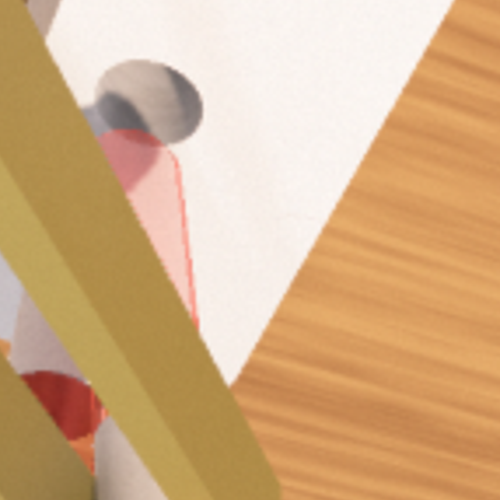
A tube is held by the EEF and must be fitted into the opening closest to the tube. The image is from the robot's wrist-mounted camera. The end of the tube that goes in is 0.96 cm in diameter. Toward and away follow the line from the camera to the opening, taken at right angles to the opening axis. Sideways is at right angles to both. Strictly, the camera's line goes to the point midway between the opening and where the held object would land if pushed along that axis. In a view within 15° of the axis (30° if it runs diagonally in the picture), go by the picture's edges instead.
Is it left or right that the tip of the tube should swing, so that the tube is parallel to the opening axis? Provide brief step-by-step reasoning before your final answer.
Tip at (128, 167)
10 mm back along its center line: (134, 233)
If it were straight, that would be at (116, 236)
The difference has a component of 17.5 px right
At about 11.47 px/mm, that's 17.5 / 11.47 = 1.5 mm
Its tail end leans asin(1.5 / 10) = 9° that way, so its tip points left
Final answer: Right
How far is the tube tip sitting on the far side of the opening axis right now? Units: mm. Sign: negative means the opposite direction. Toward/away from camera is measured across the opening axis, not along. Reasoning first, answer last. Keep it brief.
Tip at (128, 167), opening at (149, 103)
Gap along the axis ≈ 6.8 mm
Pushed straight in, it lands at (136, 123)
Its miss has a component of 21.6 px farther from the camera
Scale that way ≈ 8.2 px/mm
Offset = 21.6 / 8.2 = 2.6 mm
Final answer: 2.6
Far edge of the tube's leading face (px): (123, 203)
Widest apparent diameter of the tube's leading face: 94 px
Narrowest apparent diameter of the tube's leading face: 73 px
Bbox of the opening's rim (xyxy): [94, 59, 203, 146]
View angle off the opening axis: 38°
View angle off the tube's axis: 36°
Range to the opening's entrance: 19.7 cm
